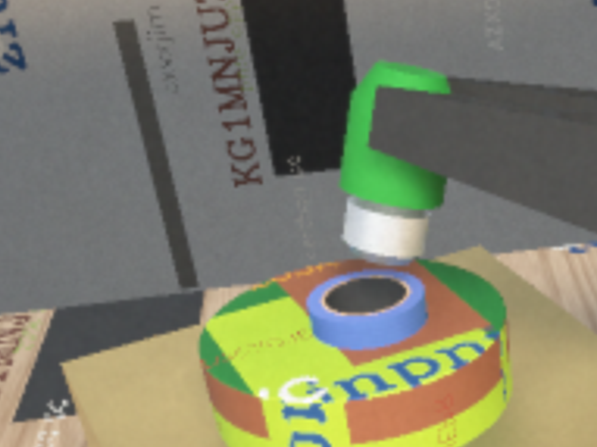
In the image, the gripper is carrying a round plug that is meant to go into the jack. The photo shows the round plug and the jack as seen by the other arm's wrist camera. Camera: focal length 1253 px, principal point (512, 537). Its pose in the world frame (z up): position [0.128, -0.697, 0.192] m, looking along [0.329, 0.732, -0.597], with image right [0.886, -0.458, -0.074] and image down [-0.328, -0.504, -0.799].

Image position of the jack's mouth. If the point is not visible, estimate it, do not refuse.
(365, 295)

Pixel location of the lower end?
(381, 256)

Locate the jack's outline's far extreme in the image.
(363, 278)

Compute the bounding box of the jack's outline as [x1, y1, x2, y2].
[324, 277, 406, 314]

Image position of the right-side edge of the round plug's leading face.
(409, 261)

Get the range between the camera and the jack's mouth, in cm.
29.3 cm

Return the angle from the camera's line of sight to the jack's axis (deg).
65.0°

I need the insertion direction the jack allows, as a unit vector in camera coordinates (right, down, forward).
[0.07, 0.80, 0.60]

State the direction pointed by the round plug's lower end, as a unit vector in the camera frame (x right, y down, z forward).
[-0.20, 0.88, 0.44]

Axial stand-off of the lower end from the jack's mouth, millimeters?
9.2 mm

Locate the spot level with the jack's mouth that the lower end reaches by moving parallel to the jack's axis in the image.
(387, 294)

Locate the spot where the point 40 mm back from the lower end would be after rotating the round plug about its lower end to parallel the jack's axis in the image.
(354, 74)

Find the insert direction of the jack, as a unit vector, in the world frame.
[0.00, 0.00, -1.00]

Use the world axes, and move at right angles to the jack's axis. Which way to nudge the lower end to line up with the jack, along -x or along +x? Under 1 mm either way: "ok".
-x

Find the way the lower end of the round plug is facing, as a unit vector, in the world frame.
[-0.32, -0.03, -0.95]

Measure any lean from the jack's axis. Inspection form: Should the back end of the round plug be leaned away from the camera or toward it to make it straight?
The back end should be leaned 8.0° toward the camera.

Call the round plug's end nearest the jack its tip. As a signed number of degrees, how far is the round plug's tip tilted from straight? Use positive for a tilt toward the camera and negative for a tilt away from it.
+8.0°

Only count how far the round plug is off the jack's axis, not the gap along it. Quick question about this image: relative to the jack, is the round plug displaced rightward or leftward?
It's displaced rightward.

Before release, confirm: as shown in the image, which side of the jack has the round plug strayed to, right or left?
Right

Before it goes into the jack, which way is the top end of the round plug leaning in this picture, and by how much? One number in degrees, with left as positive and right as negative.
-17.1°
